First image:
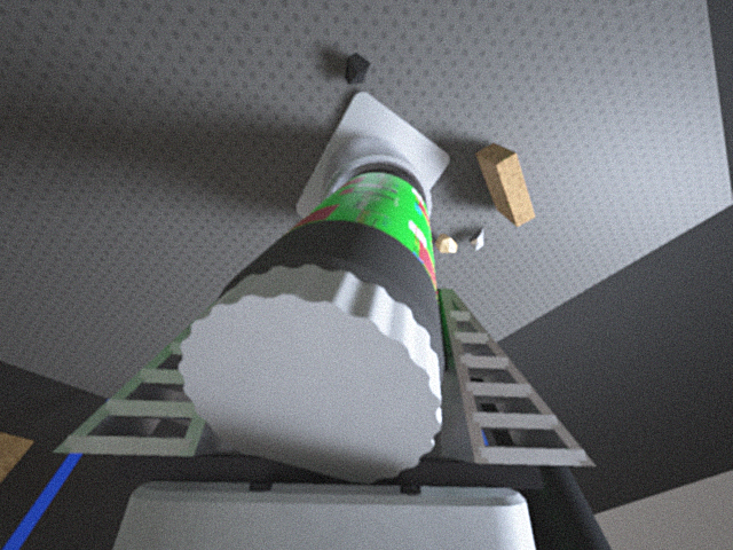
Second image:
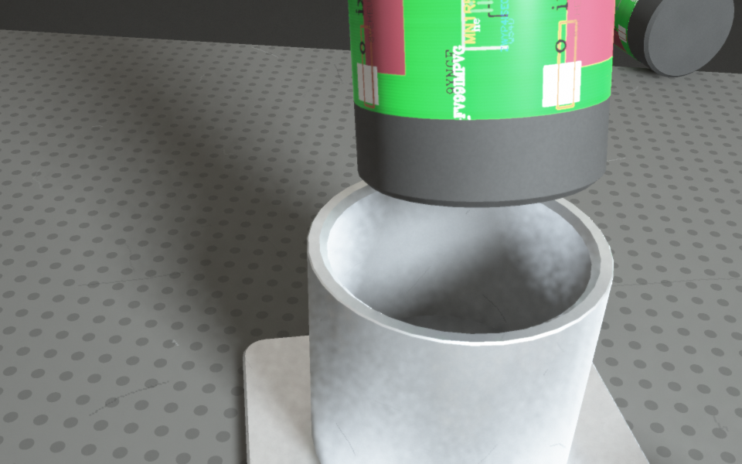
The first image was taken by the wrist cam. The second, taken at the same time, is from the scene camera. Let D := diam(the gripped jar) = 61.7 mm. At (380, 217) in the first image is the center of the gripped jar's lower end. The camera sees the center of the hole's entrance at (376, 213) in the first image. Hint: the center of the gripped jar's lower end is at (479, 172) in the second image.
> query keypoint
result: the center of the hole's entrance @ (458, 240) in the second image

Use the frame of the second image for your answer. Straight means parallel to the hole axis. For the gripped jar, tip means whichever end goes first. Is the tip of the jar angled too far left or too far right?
Too far right
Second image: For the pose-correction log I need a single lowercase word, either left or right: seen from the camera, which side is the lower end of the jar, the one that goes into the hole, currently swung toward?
right
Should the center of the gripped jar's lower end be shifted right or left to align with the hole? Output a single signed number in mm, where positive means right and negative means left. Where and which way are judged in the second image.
-3.3
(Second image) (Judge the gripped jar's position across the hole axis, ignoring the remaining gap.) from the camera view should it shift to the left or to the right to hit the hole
to the left
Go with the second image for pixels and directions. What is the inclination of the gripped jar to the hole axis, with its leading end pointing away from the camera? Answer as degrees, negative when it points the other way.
-14
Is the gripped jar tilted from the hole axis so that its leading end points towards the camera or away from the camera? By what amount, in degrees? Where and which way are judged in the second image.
14° towards
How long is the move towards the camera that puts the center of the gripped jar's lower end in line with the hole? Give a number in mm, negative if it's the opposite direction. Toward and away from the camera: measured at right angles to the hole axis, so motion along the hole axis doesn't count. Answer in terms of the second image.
3.8
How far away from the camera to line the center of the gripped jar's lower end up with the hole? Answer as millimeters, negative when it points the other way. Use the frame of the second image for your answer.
-3.8
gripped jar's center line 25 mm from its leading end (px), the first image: (375, 229)
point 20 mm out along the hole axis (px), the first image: (379, 225)
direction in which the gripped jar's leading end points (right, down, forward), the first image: [0.15, -0.46, 0.87]
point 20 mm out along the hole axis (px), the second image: (465, 175)
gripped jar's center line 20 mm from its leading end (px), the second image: (479, 93)
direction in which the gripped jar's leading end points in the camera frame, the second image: [0.05, 0.94, 0.33]
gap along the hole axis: 19.0 mm
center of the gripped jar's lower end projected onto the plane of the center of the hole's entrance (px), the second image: (472, 234)
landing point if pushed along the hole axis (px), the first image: (376, 206)
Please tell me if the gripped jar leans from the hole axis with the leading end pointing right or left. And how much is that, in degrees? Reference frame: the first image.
11° right
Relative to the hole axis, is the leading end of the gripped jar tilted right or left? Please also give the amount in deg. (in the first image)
11° right
